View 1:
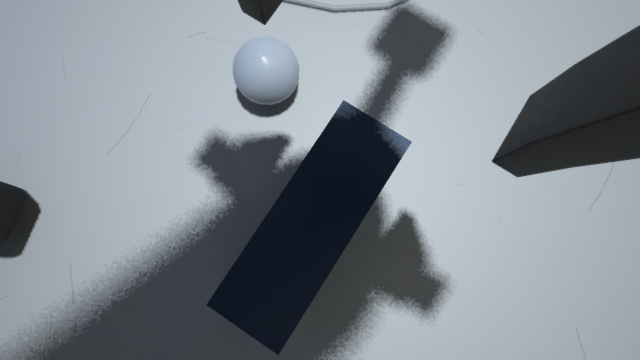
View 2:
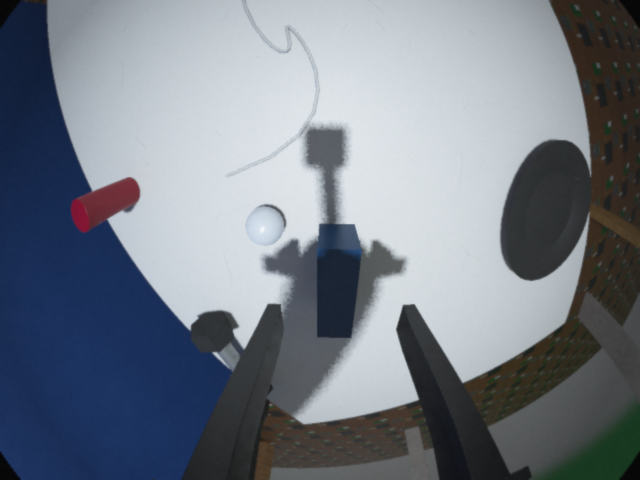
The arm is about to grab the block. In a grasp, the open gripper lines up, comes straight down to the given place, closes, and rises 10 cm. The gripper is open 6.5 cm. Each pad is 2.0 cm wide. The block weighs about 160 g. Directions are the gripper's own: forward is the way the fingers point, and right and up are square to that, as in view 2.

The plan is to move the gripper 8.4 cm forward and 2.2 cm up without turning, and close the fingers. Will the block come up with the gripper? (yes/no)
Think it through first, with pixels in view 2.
Open fingertips: (297, 222) and (377, 224)
Their height above the table: 3.3 cm
Way in: clear.
Between the pads: nothing. They close 0.4 cm to the side of it.
Answer: no
